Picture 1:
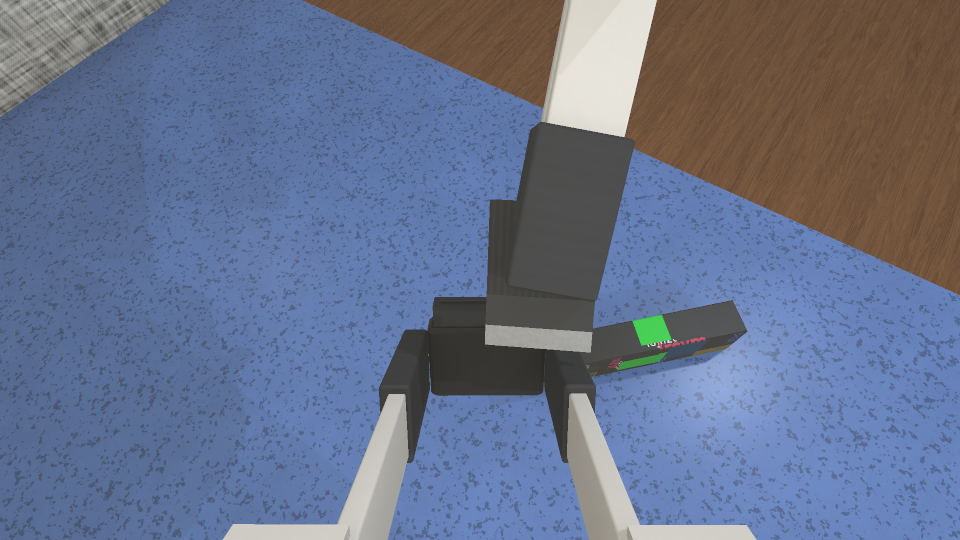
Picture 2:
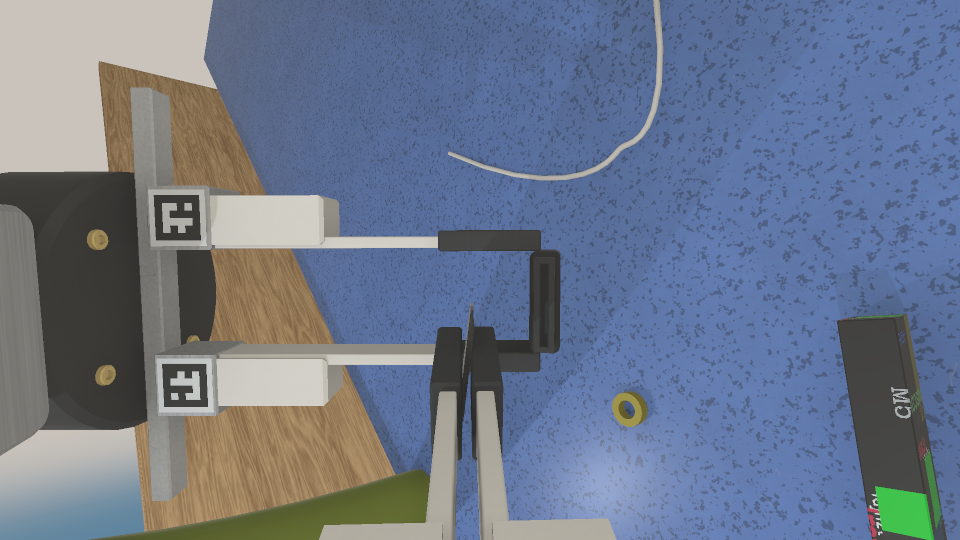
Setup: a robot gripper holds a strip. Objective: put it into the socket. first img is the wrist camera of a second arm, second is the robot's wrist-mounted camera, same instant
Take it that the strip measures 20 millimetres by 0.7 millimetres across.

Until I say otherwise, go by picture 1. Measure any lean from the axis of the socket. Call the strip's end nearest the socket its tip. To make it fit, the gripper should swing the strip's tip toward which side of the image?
Right
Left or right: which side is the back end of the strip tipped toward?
Right
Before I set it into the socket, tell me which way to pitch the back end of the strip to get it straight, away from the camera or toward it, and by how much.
Toward the camera by 11°
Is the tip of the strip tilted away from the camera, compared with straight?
No
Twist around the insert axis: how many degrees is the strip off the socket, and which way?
7°, clockwise
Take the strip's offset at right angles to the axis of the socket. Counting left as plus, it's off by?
-10.6 mm
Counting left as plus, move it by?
10.6 mm
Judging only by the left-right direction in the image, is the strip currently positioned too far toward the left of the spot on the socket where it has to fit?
No
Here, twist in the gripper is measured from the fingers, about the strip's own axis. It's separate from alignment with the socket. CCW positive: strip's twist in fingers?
-7°
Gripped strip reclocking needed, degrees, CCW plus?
+7°
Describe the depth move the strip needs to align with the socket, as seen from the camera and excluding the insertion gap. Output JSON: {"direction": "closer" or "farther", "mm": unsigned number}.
{"direction": "farther", "mm": 19.4}
